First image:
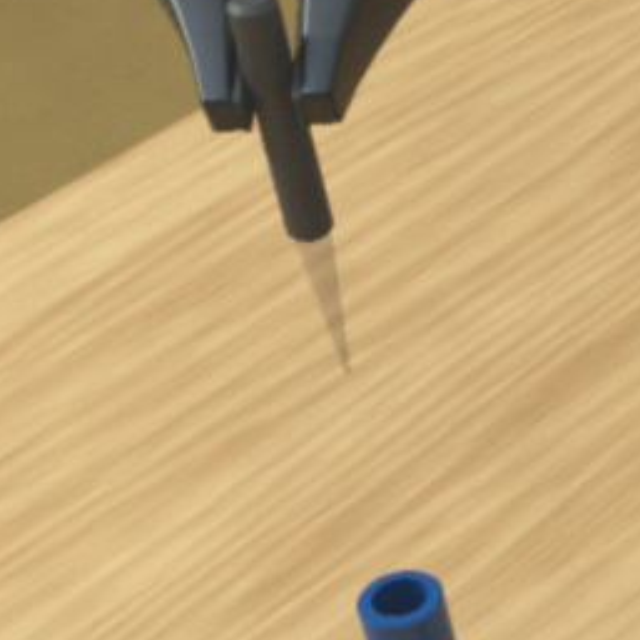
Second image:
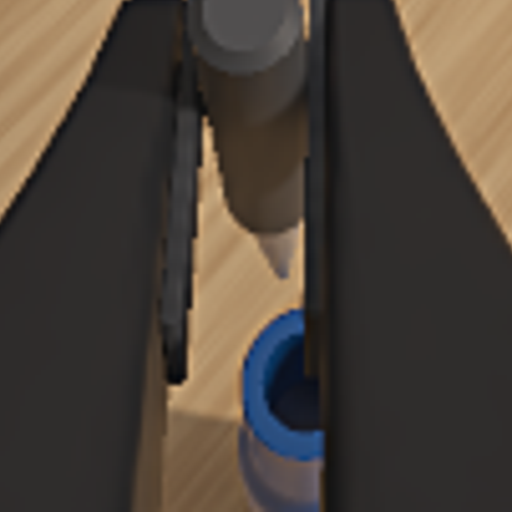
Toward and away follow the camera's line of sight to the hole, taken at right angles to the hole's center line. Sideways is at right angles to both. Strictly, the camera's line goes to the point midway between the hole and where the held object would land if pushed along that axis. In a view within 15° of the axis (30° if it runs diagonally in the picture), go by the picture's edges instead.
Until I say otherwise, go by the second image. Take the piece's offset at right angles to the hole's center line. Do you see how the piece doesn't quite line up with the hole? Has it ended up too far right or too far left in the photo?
It's ended up too far left.

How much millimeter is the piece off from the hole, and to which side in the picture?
1.2 mm to the left
